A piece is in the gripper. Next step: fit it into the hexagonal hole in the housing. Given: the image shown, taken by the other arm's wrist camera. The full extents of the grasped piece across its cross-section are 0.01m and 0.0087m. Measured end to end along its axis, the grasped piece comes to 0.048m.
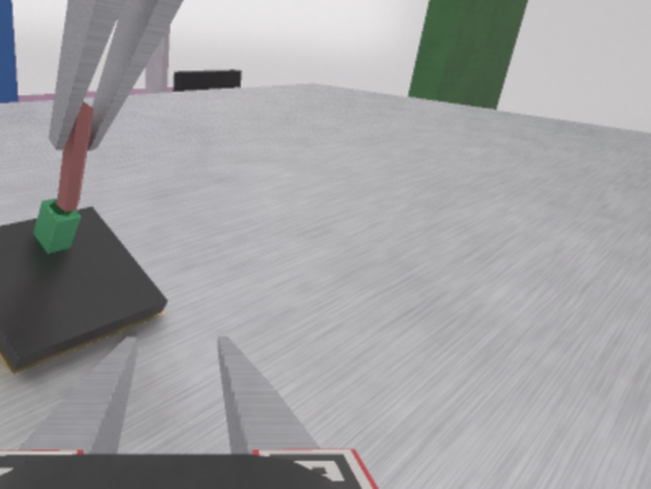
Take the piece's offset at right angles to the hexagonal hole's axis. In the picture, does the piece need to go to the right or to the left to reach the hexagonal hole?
It needs to go to the left.
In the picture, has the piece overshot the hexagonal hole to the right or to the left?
It has overshot to the right.
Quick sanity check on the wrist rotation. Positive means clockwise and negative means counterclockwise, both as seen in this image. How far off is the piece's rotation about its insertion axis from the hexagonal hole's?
-12°
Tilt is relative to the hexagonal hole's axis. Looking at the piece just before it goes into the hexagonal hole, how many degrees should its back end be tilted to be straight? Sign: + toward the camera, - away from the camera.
-5°
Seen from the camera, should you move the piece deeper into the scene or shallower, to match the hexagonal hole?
Shallower
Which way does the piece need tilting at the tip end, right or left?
Left
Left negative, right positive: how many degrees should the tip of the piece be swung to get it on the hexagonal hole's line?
-7°
